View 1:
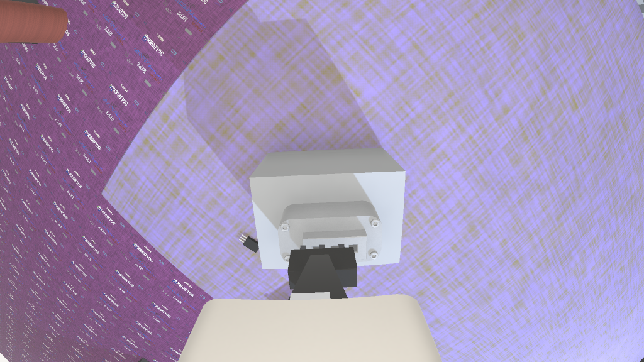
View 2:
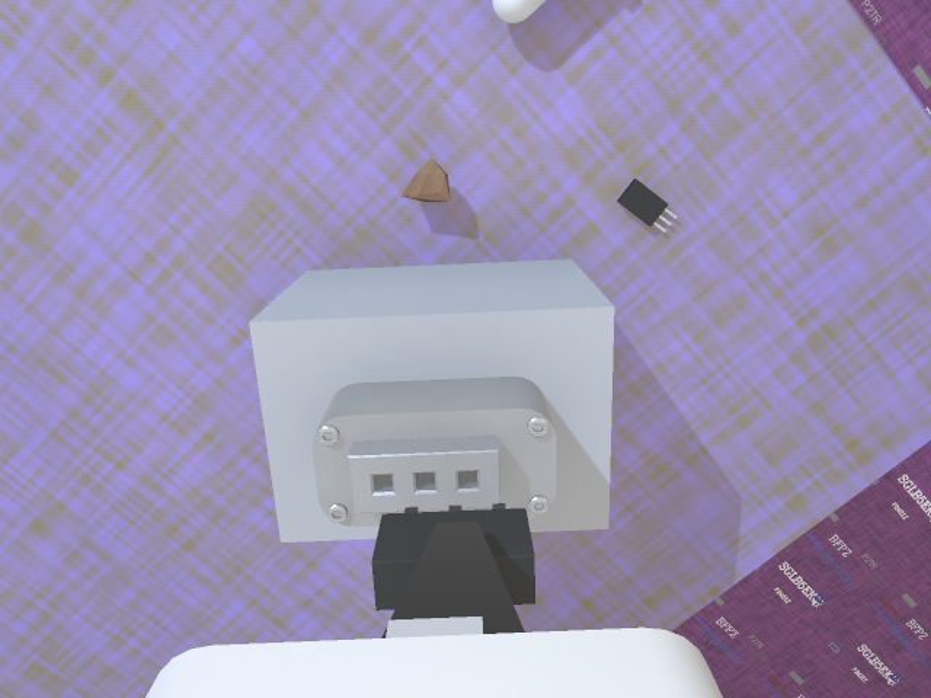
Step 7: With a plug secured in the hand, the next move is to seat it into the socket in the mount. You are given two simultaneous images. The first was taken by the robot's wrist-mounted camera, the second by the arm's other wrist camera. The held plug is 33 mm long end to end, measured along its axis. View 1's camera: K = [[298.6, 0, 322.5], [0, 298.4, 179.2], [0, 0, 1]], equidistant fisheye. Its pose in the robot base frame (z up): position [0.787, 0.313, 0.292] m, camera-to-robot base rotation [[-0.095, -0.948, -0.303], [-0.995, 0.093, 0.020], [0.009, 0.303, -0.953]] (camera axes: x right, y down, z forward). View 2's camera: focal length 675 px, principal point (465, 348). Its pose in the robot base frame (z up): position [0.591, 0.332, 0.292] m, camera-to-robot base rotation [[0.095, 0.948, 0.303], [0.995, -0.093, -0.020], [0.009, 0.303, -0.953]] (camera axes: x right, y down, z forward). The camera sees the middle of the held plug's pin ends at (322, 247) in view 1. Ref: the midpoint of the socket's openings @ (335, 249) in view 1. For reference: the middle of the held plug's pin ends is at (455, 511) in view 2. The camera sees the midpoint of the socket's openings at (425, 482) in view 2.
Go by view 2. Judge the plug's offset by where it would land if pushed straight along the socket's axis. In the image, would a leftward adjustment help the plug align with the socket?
Yes
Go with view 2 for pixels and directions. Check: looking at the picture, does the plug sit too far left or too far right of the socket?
Too far right
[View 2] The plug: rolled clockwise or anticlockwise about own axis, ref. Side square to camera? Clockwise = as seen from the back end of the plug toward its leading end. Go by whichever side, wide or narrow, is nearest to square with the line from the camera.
anticlockwise
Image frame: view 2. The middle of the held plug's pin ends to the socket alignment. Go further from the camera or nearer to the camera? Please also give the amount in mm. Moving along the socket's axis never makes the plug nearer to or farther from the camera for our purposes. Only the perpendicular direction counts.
5.1 mm nearer
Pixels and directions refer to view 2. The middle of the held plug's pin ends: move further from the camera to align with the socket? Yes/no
no
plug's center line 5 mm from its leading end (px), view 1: (322, 251)
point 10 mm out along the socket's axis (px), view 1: (335, 257)
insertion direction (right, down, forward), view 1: [-0.01, -0.30, 0.95]
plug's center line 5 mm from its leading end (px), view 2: (455, 520)
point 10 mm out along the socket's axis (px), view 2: (423, 501)
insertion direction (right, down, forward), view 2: [-0.01, -0.30, 0.95]
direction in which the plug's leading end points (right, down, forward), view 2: [-0.01, -0.27, 0.96]
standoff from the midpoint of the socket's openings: 5.8 mm
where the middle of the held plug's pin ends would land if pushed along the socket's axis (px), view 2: (455, 500)
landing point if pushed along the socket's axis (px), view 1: (322, 242)
